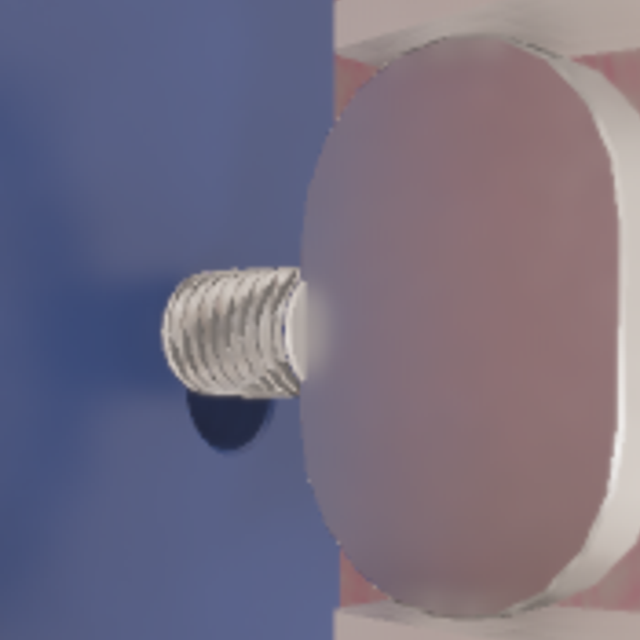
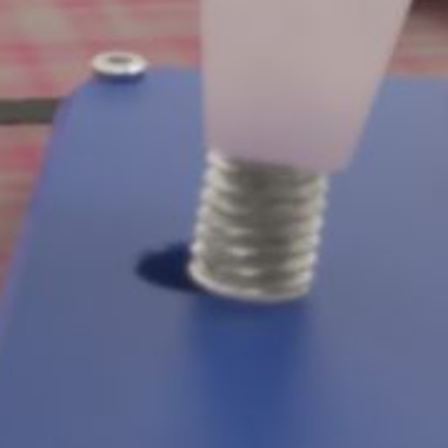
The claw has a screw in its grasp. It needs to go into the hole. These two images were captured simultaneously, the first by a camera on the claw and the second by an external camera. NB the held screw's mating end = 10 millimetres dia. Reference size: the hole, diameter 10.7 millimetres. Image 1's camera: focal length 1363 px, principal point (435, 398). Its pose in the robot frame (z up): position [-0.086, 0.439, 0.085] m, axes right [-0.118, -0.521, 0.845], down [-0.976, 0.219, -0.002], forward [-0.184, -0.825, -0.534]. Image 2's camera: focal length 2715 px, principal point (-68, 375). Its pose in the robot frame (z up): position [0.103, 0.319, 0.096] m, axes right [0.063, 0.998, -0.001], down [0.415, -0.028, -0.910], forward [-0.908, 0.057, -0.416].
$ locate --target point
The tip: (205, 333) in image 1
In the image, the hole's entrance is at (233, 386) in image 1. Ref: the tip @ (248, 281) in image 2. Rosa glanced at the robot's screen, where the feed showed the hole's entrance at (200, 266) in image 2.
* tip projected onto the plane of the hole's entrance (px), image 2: (248, 288)
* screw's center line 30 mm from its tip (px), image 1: (512, 329)
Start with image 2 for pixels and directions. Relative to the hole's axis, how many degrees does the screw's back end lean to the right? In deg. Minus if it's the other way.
6
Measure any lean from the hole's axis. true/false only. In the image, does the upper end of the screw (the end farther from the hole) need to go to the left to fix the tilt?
true
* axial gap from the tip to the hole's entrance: 0.7 mm
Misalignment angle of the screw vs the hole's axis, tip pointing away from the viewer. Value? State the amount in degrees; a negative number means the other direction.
-1
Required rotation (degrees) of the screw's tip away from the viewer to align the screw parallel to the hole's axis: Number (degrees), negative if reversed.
1
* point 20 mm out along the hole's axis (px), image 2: (210, 34)
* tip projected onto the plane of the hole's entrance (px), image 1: (199, 333)
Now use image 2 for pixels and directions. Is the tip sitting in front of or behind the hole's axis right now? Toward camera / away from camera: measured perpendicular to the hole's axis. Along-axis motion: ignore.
in front
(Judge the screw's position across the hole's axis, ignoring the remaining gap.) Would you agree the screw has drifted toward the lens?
Yes
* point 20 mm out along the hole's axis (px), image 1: (437, 384)
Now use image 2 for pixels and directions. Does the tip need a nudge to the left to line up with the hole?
yes
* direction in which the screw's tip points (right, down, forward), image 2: [-0.11, 0.91, 0.41]
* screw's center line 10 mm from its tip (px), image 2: (268, 165)
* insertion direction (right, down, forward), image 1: [-0.85, 0.00, 0.53]
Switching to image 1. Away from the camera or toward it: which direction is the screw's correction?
Away from the camera.
